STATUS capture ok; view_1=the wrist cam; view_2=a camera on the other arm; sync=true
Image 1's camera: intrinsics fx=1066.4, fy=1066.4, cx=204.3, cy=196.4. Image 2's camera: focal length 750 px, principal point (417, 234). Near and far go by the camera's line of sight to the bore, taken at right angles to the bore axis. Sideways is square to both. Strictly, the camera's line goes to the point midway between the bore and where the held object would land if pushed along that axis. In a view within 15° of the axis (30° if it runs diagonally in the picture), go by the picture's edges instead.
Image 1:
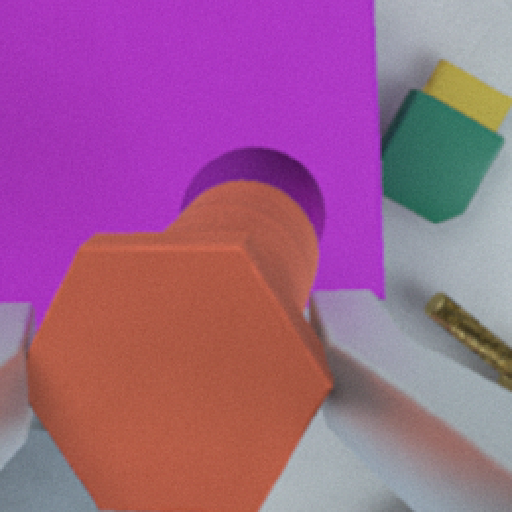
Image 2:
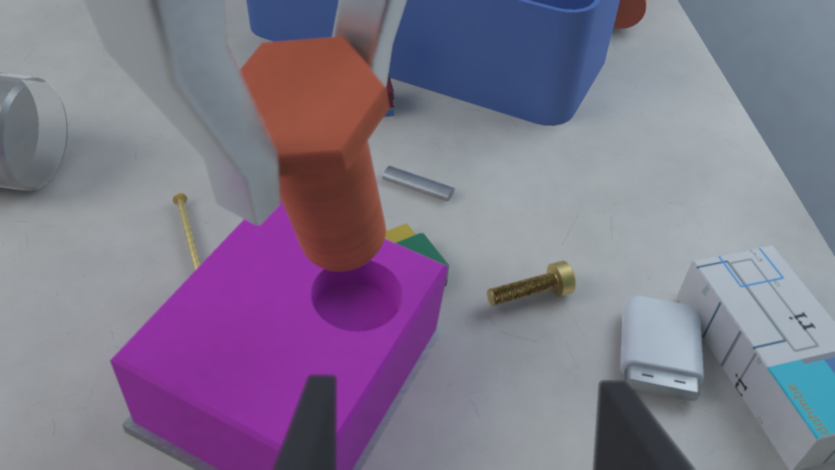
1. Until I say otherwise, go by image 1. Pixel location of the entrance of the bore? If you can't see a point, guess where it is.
(252, 218)
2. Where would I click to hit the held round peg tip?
(245, 252)
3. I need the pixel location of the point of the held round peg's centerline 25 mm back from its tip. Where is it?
(223, 290)
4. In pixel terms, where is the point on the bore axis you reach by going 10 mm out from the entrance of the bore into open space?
(258, 230)
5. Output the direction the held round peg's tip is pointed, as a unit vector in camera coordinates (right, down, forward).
[0.19, -0.20, 0.96]
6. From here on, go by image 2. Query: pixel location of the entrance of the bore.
(357, 293)
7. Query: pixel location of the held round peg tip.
(342, 232)
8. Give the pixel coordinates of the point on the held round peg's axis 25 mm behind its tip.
(329, 190)
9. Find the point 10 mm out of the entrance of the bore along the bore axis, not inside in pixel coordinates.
(358, 276)
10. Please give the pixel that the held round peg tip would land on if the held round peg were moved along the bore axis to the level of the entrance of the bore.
(340, 300)
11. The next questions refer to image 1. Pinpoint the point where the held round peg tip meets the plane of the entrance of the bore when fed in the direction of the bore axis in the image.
(226, 205)
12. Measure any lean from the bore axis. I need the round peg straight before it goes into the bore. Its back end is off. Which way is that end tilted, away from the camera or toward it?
Toward the camera.
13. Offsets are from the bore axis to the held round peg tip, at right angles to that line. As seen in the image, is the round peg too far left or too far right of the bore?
Too far left
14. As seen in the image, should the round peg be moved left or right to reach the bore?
Right
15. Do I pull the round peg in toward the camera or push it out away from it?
Push it out away from the camera, 5.3 mm.
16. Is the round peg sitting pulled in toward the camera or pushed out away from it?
Pulled in toward the camera, 5.3 mm.
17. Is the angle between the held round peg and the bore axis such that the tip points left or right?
right
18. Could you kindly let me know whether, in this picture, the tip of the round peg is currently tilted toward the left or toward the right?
The tip is tilted toward the right.
